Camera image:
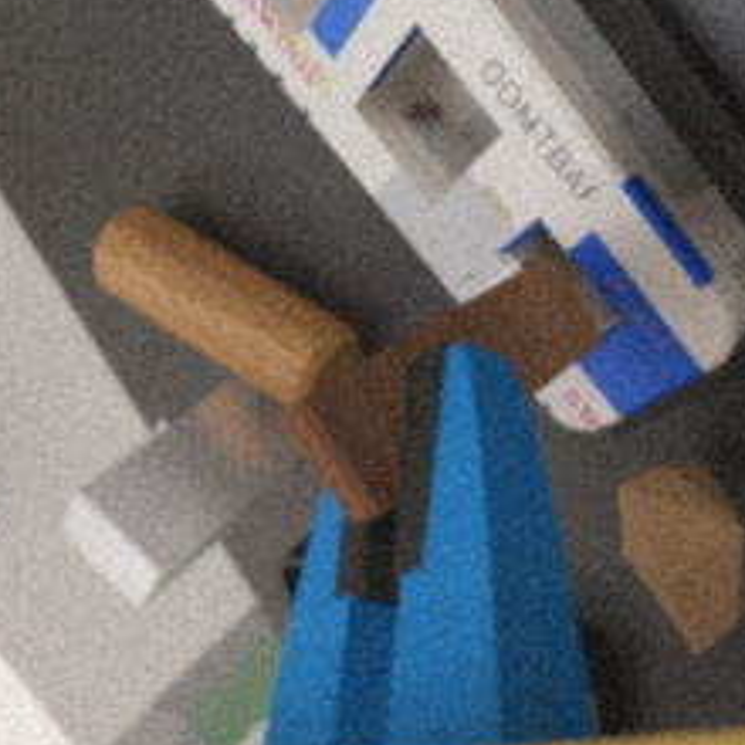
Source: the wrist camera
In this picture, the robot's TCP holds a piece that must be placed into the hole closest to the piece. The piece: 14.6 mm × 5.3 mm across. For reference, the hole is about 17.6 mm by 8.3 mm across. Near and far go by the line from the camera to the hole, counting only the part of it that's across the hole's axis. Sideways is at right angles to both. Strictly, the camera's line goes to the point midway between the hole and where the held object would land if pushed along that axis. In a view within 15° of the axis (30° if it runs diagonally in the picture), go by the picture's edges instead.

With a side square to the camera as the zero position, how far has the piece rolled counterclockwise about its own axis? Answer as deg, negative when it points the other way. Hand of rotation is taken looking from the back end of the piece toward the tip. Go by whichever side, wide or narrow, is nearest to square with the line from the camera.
-2
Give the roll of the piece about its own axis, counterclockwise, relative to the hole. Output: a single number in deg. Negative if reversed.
-3
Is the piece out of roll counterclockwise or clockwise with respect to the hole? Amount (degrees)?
clockwise, 3°
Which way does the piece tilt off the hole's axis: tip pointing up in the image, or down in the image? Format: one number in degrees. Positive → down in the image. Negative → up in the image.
+6
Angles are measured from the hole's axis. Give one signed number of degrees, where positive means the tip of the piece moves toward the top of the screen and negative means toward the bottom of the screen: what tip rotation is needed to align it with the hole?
6
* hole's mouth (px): [560, 290]
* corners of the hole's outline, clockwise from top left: [505, 257], [540, 227], [618, 325], [579, 350]
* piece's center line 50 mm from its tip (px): [325, 466]
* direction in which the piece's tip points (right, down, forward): [0.56, -0.44, 0.70]
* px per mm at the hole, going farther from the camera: 5.5
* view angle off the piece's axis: 37°
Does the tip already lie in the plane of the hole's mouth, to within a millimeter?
yes
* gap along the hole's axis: 0.9 mm
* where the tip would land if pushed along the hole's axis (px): [570, 299]
